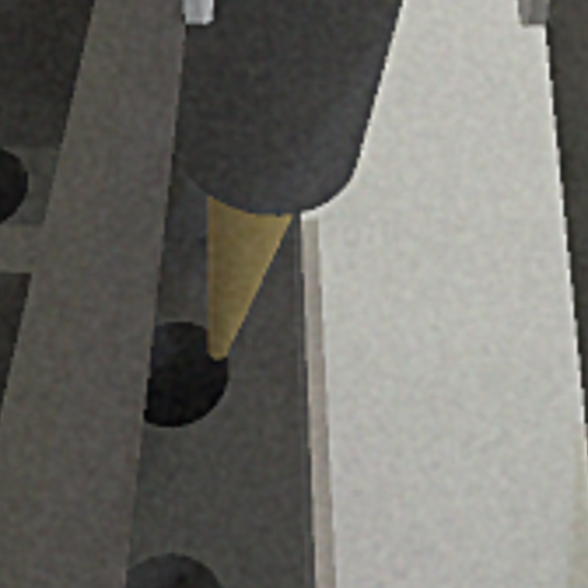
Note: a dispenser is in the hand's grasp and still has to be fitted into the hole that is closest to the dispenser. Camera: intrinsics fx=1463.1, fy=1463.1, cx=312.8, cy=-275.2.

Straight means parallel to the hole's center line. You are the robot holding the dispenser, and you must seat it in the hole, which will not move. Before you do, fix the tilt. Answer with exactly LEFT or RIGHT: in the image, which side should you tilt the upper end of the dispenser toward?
LEFT

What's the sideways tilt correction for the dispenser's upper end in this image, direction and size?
Left, 11°

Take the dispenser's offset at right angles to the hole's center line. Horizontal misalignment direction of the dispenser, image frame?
right

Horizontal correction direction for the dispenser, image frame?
left

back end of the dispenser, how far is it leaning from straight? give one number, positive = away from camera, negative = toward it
+2°

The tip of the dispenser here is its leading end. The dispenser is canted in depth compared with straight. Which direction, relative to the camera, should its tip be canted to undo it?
Away from the camera

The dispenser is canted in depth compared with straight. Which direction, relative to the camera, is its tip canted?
Toward the camera

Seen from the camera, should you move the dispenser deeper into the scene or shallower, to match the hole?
Shallower

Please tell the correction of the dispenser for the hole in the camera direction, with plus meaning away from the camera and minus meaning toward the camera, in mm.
-1.5 mm

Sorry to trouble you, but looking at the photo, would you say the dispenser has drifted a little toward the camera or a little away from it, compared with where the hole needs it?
away
